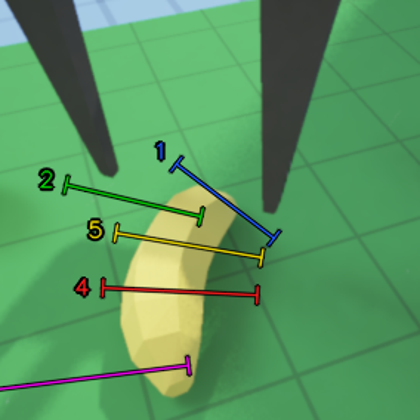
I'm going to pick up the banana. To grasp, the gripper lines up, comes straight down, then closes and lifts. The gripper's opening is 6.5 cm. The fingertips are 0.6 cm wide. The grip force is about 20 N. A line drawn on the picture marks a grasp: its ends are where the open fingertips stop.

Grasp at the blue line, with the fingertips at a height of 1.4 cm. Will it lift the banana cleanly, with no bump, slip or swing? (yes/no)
no
